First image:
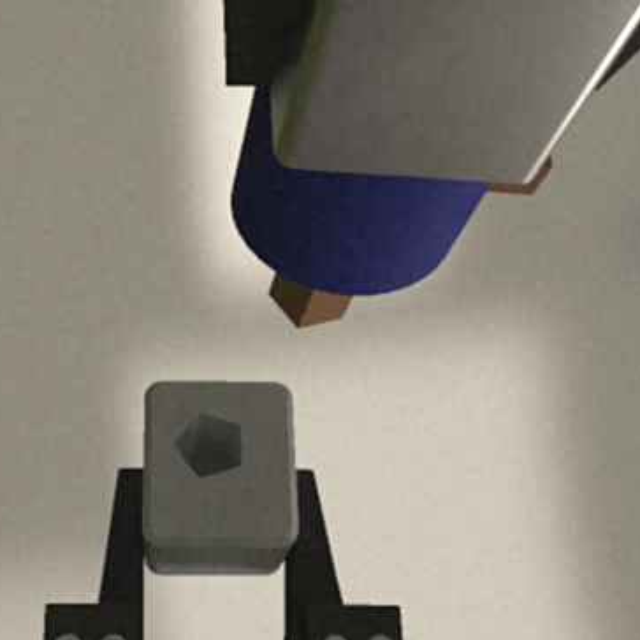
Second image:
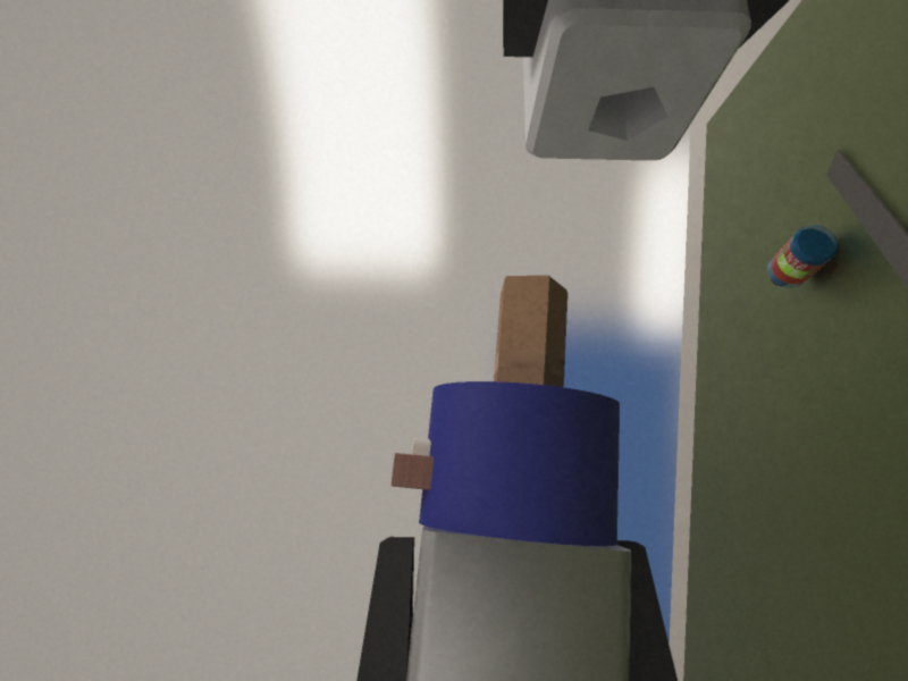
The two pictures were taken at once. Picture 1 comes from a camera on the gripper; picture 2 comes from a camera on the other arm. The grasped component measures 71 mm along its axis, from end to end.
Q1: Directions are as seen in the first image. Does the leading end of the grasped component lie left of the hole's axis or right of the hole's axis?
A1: right
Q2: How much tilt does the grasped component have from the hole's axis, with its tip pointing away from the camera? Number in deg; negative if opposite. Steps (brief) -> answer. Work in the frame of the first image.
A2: If it were straight, the grasped component would be seen about 33° from end-on
It's seen about 37° from end-on
Its rear end leans 37 - 33 = 4° away from the camera, so its tip points toward the camera
Answer: -4
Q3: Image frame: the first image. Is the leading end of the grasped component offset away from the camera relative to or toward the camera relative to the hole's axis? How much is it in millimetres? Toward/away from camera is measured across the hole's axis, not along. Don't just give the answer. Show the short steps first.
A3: The first image: tip at (307, 297), hole at (210, 444)
The second image: tip at (532, 286), hole at (627, 115)
Let g be the gap along the axis, d the offset away from the first image's camera, and s the offset to the right in the first image
s ≈ 11.0 mm
In the first image it looks 27.2 mm out along the axis: 0.38 g + 0.92 d - 0.08 s = 27.2
In the second image it looks 26.9 mm out along the axis: 0.79 g + 0.51 d - 0.35 s = 26.9
Solving: g = 26.2 mm, d = 19.7 mm
Answer: away, 19.7 mm
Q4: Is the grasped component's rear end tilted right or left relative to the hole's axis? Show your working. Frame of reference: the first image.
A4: Tip at (307, 297)
50 mm back along its center line: (411, 46)
If it were straight, that would be at (379, 61)
The difference has a component of 28.5 px right
At about 8.68 px/mm, that's 28.5 / 8.68 = 3.3 mm
Its rear end leans asin(3.3 / 50) = 4° that way, so its tip points left
Answer: right
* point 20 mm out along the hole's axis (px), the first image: (217, 400)
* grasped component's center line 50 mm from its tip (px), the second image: (514, 561)
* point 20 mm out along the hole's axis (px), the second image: (636, 214)
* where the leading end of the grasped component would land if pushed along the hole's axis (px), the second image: (528, 168)
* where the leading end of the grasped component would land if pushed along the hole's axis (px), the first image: (285, 369)
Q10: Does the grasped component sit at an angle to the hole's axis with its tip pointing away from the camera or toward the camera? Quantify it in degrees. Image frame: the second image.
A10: toward, 1°
